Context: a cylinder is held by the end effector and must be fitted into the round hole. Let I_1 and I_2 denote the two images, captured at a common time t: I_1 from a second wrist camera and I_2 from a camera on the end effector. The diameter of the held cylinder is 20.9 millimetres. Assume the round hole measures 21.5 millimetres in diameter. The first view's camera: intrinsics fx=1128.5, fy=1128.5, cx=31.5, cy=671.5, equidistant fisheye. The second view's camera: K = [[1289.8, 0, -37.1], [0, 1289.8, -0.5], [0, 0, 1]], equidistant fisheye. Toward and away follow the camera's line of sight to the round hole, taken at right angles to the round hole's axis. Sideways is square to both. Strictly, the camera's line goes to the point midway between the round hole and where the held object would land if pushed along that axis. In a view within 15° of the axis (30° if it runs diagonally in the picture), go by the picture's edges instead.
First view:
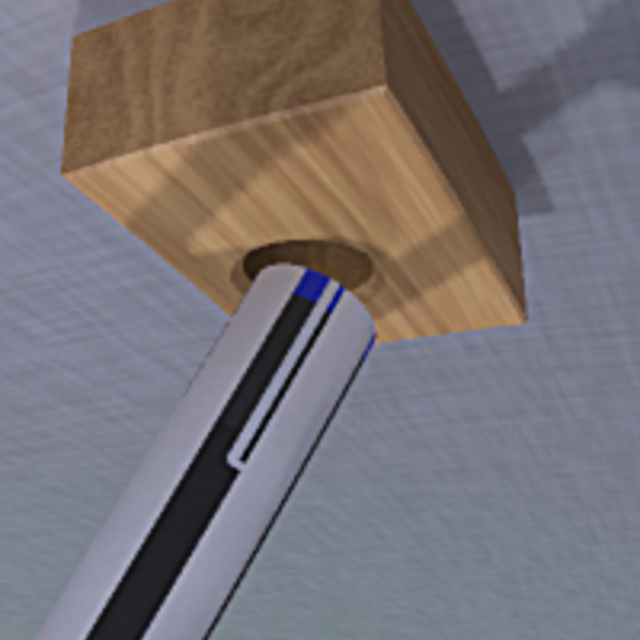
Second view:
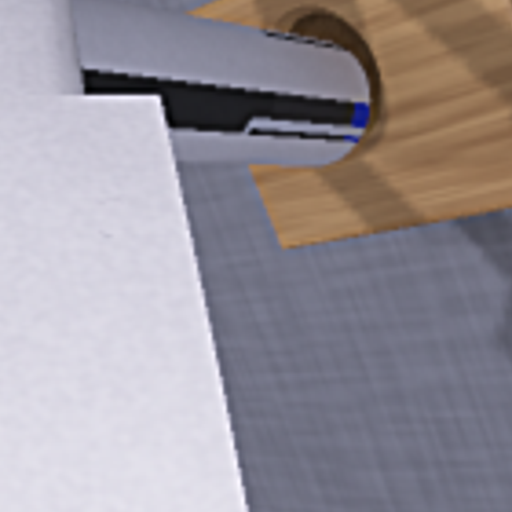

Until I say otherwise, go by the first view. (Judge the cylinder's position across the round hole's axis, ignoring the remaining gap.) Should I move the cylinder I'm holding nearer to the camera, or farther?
I should move it farther.
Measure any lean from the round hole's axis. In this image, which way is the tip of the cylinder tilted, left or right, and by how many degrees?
Right, 25 degrees
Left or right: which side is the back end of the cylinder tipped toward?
Left
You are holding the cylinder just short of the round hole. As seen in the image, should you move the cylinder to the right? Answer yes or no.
No
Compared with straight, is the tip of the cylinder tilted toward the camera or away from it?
The tip is tilted 8° away from the camera.
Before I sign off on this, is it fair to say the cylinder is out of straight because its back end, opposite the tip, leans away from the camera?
No
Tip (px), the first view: (314, 310)
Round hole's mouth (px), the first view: (308, 278)
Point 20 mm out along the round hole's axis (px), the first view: (308, 390)
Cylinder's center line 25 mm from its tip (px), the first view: (242, 435)
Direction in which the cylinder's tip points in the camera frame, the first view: [0.52, -0.85, 0.14]
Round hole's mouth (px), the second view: (323, 75)
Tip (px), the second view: (314, 103)
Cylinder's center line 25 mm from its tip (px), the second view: (231, 93)
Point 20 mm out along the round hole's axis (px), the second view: (246, 117)
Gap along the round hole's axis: 8.2 mm
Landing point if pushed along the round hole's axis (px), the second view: (344, 86)
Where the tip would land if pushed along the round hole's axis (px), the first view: (314, 264)
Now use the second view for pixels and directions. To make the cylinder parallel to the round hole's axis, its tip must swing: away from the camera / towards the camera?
Towards
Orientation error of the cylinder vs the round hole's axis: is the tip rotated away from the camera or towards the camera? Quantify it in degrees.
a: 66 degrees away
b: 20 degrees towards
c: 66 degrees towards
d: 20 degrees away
d
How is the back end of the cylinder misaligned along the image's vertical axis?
Tilted up
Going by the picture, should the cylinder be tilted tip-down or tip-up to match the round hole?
tip-up
